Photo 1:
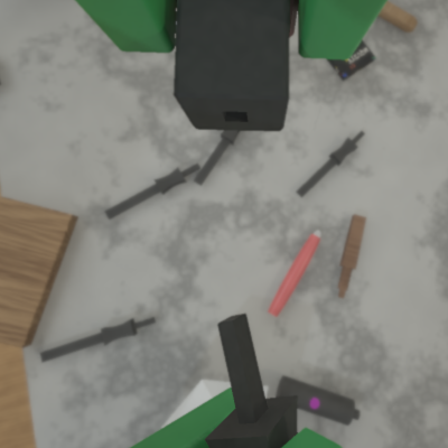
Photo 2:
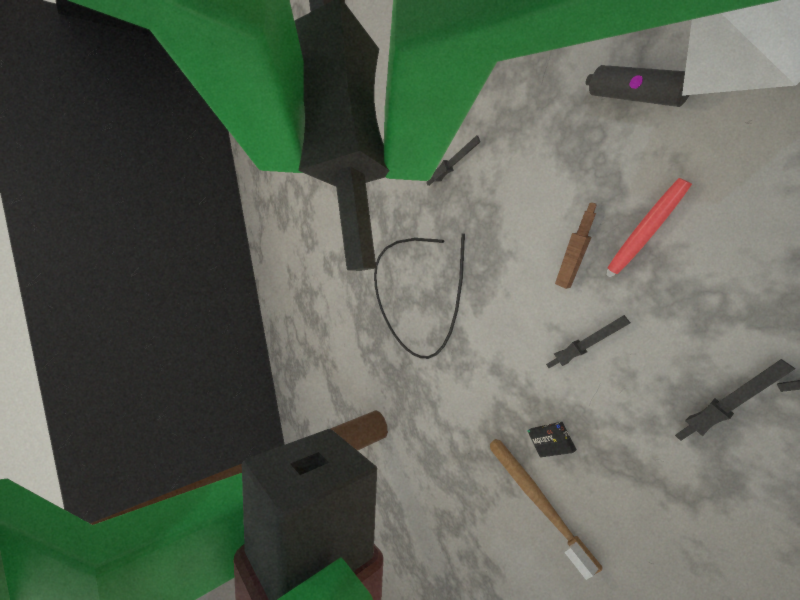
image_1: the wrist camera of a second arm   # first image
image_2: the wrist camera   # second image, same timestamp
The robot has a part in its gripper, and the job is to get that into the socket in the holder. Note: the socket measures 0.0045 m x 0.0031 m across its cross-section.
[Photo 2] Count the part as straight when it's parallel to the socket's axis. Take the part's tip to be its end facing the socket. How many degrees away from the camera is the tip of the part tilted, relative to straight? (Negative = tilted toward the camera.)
-12°
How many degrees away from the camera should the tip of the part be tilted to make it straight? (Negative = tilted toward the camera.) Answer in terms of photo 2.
12°
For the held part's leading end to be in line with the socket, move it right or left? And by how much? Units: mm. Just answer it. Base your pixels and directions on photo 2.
Left, 6.8 mm
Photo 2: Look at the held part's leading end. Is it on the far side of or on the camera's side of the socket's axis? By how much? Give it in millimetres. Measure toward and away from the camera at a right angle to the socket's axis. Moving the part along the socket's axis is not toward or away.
Far side, 3.7 mm
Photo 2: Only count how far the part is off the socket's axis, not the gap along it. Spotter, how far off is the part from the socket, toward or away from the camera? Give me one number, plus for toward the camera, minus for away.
-3.7 mm
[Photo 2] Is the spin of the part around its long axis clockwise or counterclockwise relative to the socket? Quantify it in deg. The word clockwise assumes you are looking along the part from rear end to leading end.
Counterclockwise, 26°
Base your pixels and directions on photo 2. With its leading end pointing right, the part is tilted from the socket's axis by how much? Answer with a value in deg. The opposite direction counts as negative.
8
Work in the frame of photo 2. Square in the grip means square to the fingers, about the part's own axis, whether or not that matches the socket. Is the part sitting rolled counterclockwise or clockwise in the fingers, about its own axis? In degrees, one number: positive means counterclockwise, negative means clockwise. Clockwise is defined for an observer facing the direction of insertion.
-28
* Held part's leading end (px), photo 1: (232, 317)
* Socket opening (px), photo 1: (235, 116)
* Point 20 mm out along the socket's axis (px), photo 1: (232, 270)
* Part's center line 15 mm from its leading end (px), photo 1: (256, 425)
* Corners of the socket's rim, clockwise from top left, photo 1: (221, 111), (246, 111), (248, 122), (225, 121)
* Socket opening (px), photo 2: (309, 463)
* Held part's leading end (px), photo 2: (362, 269)
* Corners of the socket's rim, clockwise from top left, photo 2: (289, 463), (318, 452), (329, 462), (300, 475)
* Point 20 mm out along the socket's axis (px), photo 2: (310, 326)
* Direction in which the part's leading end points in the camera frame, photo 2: [0.13, 0.99, 0.01]
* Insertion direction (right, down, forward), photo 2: [-0.05, 0.98, 0.18]
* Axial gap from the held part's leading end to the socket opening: 27.4 mm
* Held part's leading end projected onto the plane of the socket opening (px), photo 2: (356, 445)
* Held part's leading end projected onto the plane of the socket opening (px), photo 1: (236, 131)
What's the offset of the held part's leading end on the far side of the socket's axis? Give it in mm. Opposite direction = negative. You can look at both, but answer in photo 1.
7.8
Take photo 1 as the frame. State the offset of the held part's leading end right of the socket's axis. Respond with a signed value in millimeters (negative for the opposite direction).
0.1
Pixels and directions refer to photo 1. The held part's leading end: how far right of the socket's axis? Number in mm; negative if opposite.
0.1
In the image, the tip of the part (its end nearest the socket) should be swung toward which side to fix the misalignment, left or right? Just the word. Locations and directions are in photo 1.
right
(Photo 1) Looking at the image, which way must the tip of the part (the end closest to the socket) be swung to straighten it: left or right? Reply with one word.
right
